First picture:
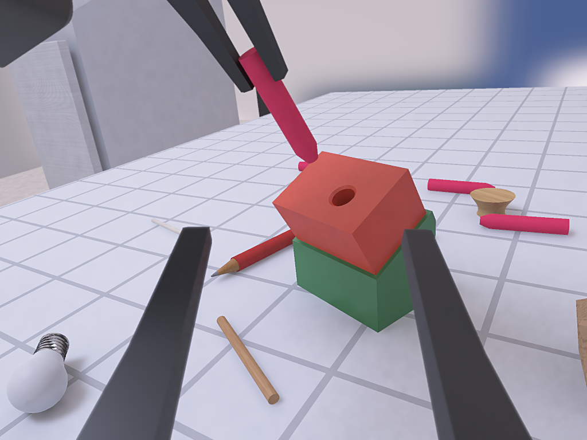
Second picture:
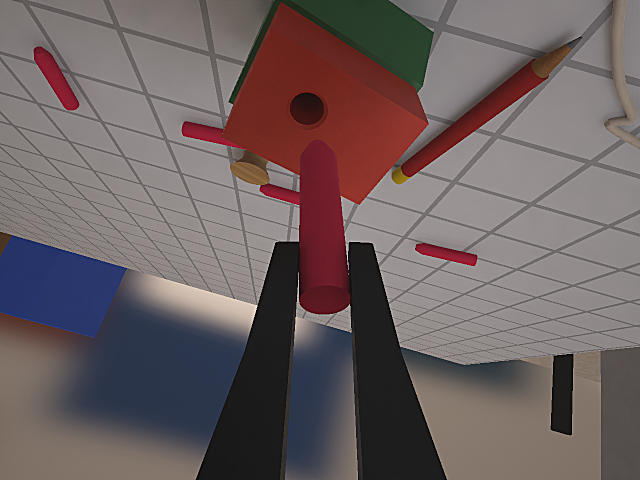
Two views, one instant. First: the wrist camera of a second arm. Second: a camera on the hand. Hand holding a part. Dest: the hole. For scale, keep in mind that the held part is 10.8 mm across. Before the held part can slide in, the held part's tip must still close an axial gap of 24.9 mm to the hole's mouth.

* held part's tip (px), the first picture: [312, 159]
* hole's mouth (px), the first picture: [342, 195]
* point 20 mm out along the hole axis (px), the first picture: [325, 164]
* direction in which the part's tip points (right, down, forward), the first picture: [0.48, 0.71, 0.52]
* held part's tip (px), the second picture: [317, 147]
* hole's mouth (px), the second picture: [306, 110]
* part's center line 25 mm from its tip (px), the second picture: [320, 205]
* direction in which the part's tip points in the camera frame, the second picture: [-0.02, -0.73, 0.68]
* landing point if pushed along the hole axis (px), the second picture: [318, 109]
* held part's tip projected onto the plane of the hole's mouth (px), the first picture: [334, 197]
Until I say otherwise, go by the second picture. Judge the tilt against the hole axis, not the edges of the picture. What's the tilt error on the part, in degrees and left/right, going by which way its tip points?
3.0° left
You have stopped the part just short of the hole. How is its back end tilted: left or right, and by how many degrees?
Right, 3.0°
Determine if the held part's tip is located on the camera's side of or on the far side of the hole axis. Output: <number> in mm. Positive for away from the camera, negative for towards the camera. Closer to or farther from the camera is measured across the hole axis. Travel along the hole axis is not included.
-0.7
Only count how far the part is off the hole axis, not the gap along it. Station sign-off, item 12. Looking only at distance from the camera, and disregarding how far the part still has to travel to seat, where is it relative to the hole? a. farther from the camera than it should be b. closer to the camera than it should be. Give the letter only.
b
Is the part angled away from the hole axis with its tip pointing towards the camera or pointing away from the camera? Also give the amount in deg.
3.7 degrees towards
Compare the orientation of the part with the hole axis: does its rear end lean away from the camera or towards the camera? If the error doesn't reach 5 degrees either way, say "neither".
neither
